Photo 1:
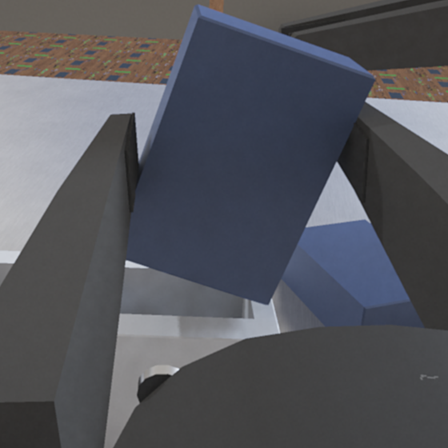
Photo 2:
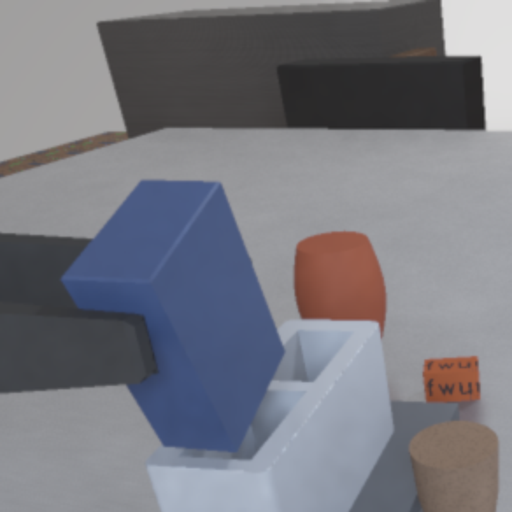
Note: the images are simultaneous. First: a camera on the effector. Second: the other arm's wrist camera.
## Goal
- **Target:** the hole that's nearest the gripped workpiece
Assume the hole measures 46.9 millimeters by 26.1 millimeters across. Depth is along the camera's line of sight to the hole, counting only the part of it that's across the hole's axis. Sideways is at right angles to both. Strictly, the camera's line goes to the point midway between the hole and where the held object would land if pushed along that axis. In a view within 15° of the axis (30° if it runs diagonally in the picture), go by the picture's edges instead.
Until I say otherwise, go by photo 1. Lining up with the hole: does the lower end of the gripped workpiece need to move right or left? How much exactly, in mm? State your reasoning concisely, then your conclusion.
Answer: Leading end at (189, 260), hole at (172, 291)
Gap along the axis ≈ 11.9 mm
Pushed straight in, it lands at (187, 294)
Its miss has a component of 14.8 px right
Scale that way ≈ 3.29 px/mm
Offset = 14.8 / 3.29 = 4.5 mm
Answer: Left, 4.5 mm
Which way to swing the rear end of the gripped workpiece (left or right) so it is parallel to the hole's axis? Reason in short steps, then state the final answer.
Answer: Leading end at (189, 260)
50 mm back along its center line: (252, 105)
If it were straight, that would be at (196, 97)
The difference has a component of 57.2 px right
At about 3.74 px/mm, that's 57.2 / 3.74 = 15.3 mm
Its rear end leans asin(15.3 / 50) = 18° that way, so its leading end points left
Answer: Left
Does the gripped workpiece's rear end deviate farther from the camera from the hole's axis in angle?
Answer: Yes
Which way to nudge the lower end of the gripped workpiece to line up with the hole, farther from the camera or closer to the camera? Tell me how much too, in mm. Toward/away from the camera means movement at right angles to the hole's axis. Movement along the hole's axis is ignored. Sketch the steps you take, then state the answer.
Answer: Photo 1: leading end at (189, 260), hole at (172, 291)
Photo 2: leading end at (228, 398), hole at (246, 421)
Let g be the gap along the axis, d the offset away from photo 1's camera, and s the offset to the right in photo 1
s ≈ 4.5 mm
In photo 1 it looks 9.1 mm out along the axis: 0.84 g + 0.54 d - 0.01 s = 9.1
In photo 2 it looks -3.8 mm across the axis (right is positive): 0.83 d - 0.56 s = -3.8
Solving: g = 11.9 mm, d = -1.5 mm
Answer: Farther, 1.5 mm
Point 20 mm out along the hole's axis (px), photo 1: (174, 232)
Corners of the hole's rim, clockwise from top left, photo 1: (101, 266), (245, 271), (254, 319), (91, 312)
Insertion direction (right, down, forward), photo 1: [-0.01, 0.92, 0.38]
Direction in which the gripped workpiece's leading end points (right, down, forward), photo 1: [-0.32, 0.88, 0.34]
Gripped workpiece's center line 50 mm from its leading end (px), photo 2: (171, 281)
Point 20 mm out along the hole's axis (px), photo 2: (233, 371)
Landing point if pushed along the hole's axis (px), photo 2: (235, 428)
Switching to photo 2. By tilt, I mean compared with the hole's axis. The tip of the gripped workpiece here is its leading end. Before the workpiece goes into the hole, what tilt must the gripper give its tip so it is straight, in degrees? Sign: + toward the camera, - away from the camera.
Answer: +16°
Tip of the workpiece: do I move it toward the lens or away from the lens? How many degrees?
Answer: Toward the lens, 16°
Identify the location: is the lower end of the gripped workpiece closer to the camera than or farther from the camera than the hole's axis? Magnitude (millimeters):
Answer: Closer, 2.9 mm
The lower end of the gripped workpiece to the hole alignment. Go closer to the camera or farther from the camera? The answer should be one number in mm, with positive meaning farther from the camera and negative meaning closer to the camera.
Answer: 2.9
